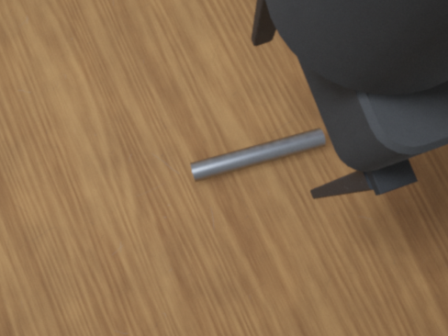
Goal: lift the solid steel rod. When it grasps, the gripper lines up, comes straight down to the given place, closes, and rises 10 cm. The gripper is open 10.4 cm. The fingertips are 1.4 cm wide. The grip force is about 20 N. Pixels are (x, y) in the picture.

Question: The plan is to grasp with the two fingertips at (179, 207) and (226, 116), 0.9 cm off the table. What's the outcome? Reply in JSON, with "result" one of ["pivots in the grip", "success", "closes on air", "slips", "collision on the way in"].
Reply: {"result": "pivots in the grip"}
